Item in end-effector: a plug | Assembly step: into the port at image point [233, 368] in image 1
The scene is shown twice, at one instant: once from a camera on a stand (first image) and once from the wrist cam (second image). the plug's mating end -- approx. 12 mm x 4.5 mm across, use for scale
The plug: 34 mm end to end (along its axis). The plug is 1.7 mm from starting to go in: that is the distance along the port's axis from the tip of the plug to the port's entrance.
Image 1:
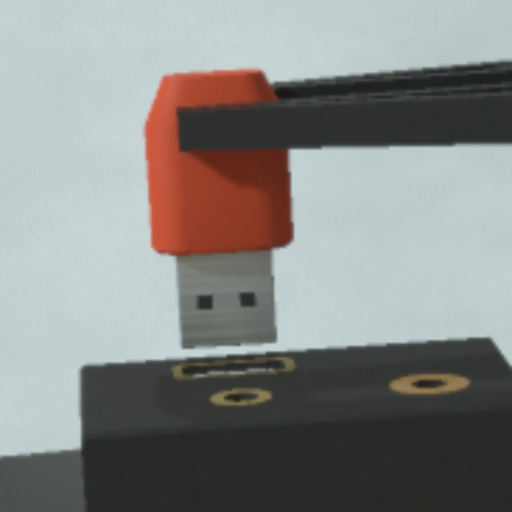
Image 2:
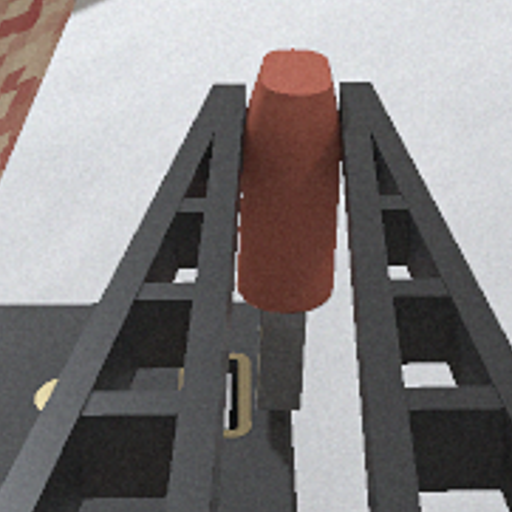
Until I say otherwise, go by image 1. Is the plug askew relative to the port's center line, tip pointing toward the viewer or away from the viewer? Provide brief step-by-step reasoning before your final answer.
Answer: If it were straight, the plug would be seen about 77° from end-on
It's seen about 79° from end-on
Its tail end leans 79 - 77 = 2° away from the viewer, so its tip points toward the viewer
Answer: Toward
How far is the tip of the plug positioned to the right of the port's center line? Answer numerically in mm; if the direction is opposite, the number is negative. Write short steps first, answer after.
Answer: Tip at (228, 342), port at (233, 368)
Gap along the axis ≈ 1.7 mm
Pushed straight in, it lands at (229, 356)
Its miss has a component of 3.4 px to the left
Scale that way ≈ 8.08 px/mm
Offset = 3.4 / 8.08 = 0.4 mm
Answer: -0.4
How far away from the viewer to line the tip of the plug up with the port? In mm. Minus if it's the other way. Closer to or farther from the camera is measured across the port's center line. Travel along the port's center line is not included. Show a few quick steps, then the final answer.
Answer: Image 1: tip at (228, 342), port at (233, 368)
Image 2: tip at (278, 377), port at (214, 393)
Let g be the gap along the axis, d the offset away from image 1's camera, and s the offset to the right in image 1
s ≈ -0.4 mm
In image 1 it looks 3.2 mm out along the axis: 0.97 g + 0.23 d = 3.2
In image 2 it looks 6.6 mm across the axis (right is positive): 1.0 d - 0.05 s = 6.6
Solving: g = 1.7 mm, d = 6.6 mm
Answer: -6.6
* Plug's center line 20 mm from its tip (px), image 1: (219, 183)
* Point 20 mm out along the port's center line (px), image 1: (224, 206)
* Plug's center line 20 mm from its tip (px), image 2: (289, 197)
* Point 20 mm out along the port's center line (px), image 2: (216, 214)
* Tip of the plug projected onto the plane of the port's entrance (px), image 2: (278, 391)
